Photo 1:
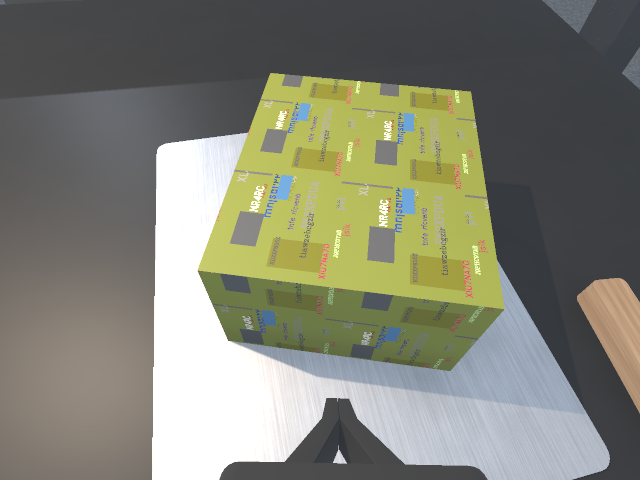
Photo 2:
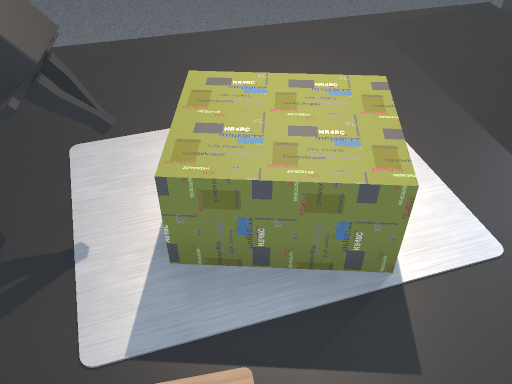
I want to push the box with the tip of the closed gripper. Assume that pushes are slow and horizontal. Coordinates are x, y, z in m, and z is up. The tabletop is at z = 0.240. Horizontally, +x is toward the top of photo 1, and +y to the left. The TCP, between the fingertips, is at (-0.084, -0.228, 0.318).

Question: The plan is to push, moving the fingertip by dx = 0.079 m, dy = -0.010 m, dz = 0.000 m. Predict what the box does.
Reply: It slides along with almost no turn.

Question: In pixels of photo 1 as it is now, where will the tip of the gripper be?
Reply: (351, 256)

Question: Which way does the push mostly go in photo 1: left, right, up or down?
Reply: up

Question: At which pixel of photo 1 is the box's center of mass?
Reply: (354, 211)

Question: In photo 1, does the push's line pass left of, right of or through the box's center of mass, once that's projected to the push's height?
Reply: Through it

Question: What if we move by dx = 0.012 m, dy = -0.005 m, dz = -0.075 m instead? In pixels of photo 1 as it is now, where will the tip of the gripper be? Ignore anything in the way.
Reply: (338, 421)

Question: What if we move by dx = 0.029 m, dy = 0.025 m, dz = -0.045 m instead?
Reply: (286, 377)
